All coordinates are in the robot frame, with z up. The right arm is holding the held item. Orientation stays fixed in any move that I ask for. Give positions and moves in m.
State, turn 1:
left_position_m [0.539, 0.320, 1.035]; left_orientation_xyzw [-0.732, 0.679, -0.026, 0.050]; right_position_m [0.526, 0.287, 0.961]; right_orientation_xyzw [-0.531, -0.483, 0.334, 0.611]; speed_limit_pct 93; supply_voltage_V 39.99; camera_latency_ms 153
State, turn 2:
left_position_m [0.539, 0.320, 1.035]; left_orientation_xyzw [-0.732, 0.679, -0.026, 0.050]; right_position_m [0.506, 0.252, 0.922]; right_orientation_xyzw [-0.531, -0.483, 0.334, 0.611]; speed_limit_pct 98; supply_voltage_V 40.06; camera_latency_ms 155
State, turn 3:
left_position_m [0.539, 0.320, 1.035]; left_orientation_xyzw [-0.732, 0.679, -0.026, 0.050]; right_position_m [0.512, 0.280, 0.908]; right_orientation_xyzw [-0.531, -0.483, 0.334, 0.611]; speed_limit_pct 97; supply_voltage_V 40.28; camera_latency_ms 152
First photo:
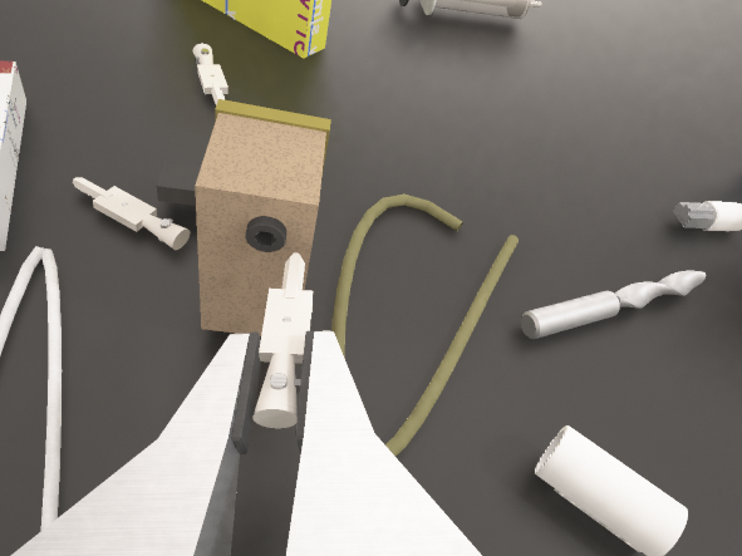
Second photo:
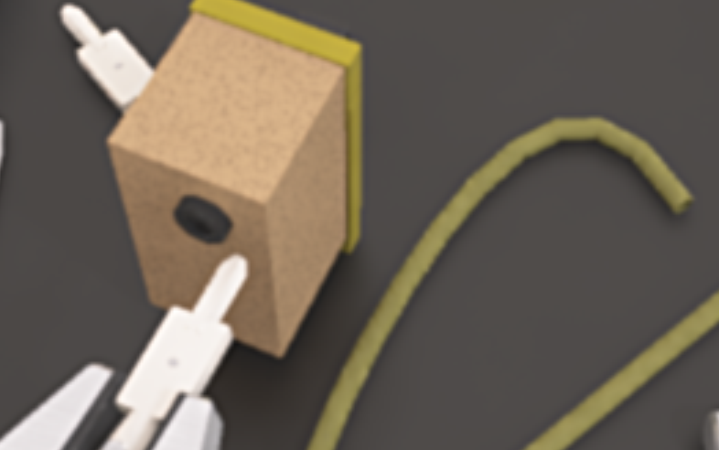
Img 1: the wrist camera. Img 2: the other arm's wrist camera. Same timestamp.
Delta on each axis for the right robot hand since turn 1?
[-0.014, -0.007, -0.053]

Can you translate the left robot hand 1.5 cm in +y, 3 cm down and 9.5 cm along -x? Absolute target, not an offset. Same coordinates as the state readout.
[0.444, 0.335, 1.005]
